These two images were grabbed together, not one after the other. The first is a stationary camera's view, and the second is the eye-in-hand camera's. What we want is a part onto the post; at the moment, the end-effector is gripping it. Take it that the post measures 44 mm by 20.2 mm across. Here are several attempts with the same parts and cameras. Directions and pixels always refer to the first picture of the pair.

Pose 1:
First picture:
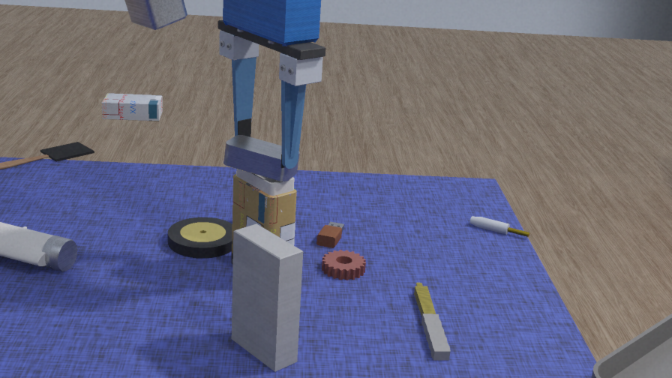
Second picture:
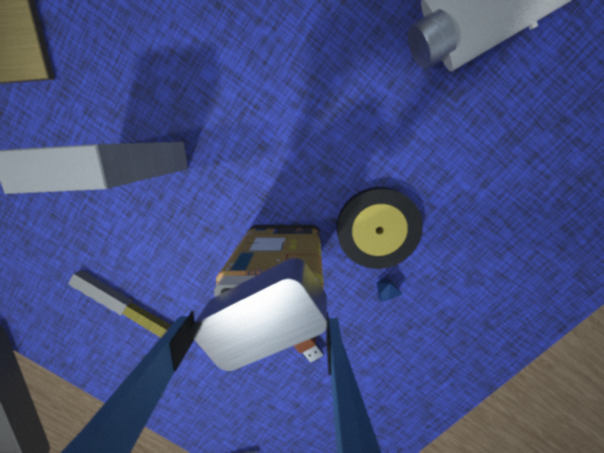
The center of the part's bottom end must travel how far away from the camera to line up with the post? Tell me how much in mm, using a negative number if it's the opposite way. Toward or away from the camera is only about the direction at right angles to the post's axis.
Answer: +2.4
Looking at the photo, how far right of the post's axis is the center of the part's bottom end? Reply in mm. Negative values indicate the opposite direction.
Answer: -3.4
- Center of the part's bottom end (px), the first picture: [260, 168]
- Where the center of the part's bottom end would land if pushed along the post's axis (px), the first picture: [260, 172]

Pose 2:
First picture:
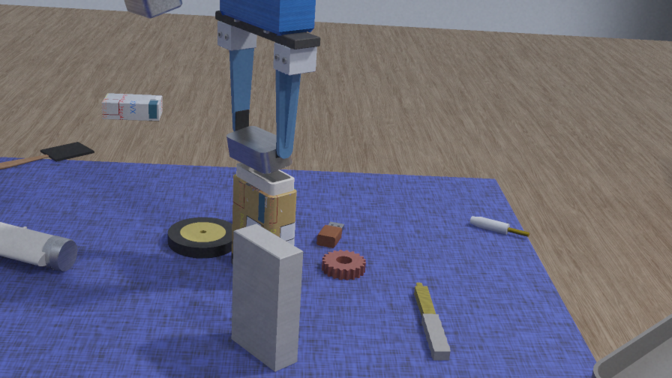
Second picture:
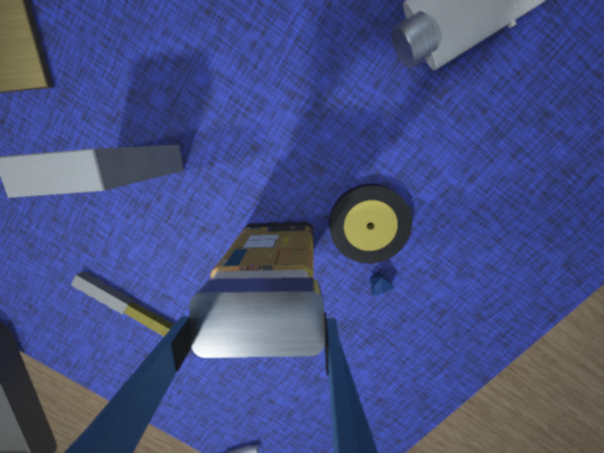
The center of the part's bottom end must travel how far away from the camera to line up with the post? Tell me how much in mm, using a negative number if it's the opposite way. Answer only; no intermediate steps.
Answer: -1.3
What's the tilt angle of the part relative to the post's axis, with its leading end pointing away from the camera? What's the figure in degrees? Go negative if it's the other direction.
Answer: +2.9
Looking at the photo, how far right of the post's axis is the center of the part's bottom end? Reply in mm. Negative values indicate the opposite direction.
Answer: -3.5
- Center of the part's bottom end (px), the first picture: [260, 159]
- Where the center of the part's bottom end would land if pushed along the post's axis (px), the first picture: [259, 170]

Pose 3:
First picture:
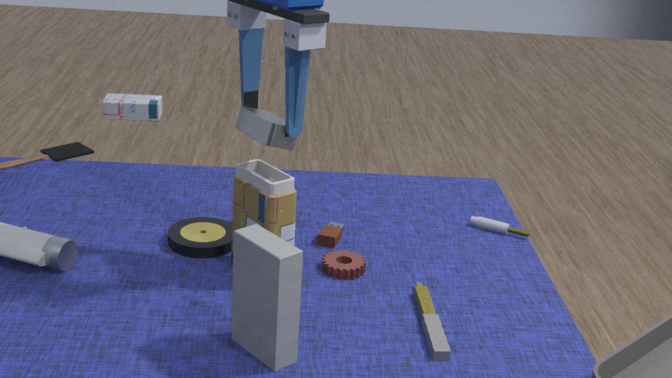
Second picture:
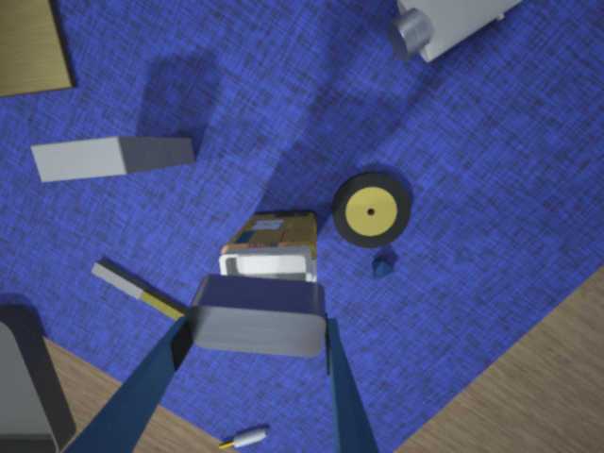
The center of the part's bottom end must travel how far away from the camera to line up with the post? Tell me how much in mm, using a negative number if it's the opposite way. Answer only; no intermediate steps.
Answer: -2.7
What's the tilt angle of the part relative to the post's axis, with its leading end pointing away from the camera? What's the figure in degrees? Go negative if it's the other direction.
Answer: -10.5
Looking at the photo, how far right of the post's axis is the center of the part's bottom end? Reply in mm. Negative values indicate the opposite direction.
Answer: -1.6
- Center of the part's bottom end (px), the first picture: [263, 138]
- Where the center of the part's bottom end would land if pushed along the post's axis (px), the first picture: [262, 169]

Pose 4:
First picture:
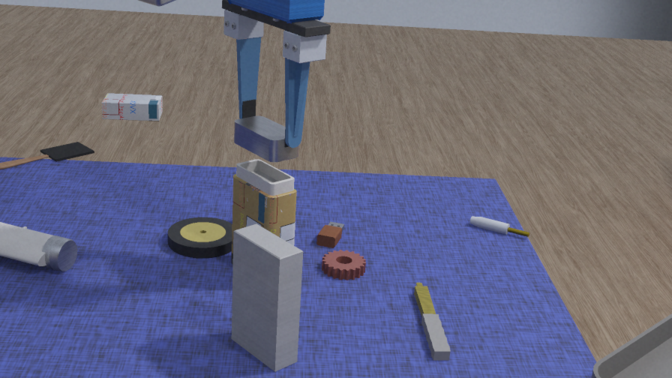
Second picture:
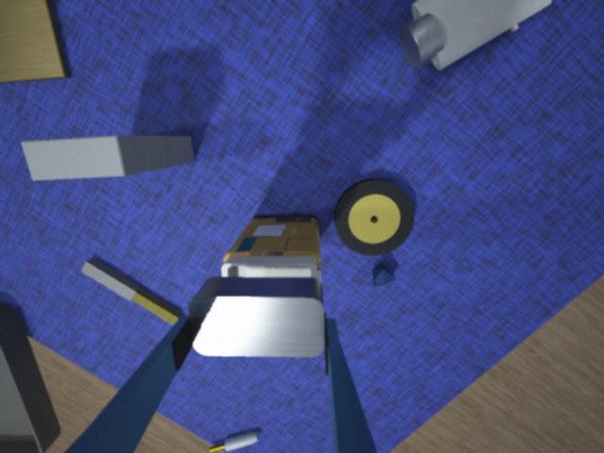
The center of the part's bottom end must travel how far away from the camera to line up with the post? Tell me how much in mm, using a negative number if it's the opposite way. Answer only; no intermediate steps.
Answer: 0.0
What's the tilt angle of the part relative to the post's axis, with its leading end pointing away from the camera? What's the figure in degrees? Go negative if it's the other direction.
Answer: 0.0
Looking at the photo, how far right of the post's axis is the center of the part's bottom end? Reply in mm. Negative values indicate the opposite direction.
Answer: 0.0
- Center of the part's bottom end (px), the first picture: [265, 149]
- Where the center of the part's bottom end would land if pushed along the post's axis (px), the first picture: [265, 171]
